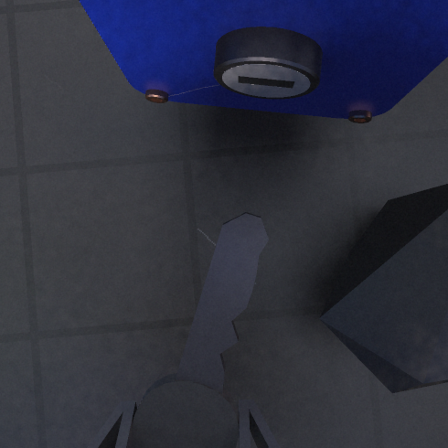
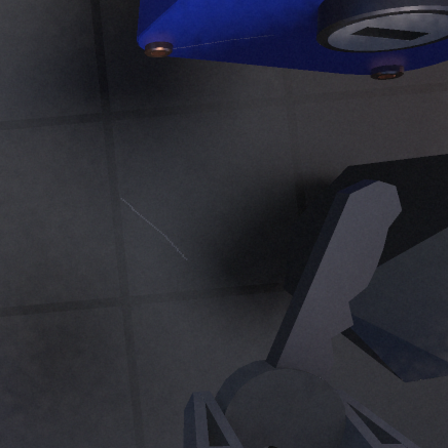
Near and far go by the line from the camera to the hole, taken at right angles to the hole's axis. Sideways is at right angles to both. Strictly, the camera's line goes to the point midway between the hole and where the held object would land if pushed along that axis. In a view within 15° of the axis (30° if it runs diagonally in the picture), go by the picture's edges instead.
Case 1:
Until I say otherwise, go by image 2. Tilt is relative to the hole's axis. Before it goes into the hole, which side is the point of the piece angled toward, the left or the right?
It's angled toward the right.
